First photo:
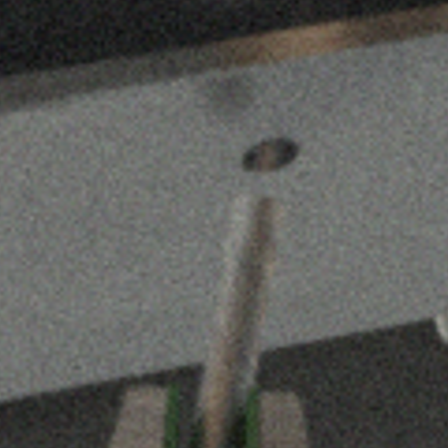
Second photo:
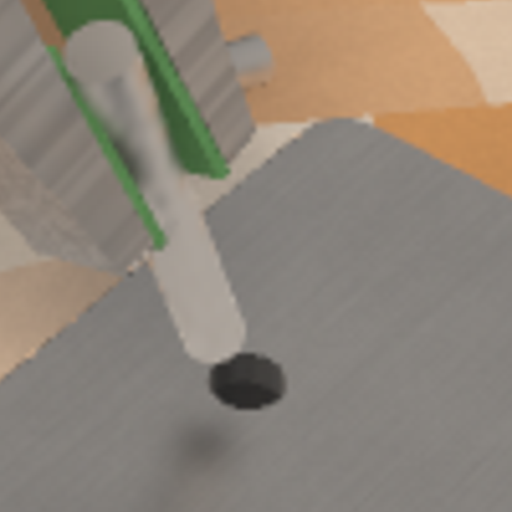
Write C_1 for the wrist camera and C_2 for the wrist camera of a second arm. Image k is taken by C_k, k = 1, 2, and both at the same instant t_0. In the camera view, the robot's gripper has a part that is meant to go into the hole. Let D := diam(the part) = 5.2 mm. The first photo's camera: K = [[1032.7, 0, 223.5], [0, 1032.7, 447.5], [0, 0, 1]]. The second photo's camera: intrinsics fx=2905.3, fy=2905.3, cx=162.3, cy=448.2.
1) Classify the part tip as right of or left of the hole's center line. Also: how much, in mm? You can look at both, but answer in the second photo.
Left, 3 mm

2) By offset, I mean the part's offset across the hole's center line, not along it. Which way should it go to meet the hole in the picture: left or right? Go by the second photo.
Right

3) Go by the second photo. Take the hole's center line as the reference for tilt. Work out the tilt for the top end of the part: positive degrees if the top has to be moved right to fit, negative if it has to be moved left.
+12.5°

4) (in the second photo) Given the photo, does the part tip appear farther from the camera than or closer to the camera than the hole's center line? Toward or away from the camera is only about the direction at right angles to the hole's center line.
Closer

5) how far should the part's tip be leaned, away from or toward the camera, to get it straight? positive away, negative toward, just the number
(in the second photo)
-17.7°

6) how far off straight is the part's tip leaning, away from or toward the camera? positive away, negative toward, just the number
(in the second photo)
+17.7°
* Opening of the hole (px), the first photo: (270, 156)
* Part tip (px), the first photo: (258, 207)
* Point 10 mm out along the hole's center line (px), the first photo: (291, 240)
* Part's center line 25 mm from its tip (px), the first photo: (218, 435)
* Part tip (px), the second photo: (214, 335)
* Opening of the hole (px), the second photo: (247, 381)
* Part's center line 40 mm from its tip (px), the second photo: (104, 64)
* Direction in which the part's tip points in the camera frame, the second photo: [0.21, 0.44, 0.87]
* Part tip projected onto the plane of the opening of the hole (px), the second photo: (211, 390)
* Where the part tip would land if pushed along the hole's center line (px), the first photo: (245, 152)

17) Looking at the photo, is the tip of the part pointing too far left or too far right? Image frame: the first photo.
It's pointing too far right.
